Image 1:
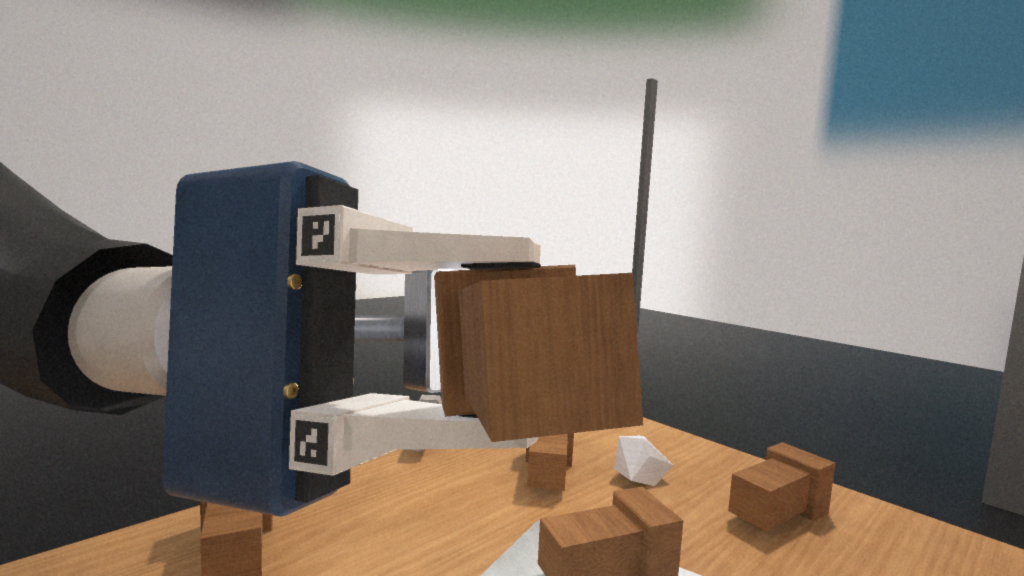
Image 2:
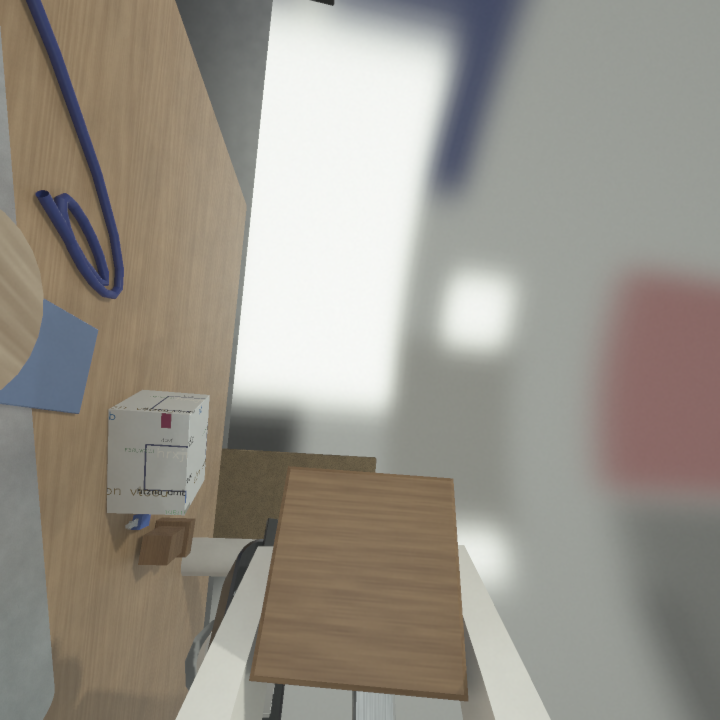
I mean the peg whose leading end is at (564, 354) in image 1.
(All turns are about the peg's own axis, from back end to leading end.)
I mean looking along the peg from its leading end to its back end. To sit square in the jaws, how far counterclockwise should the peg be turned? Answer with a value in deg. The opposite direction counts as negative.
-4
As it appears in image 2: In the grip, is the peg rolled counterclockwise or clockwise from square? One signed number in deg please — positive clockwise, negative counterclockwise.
4
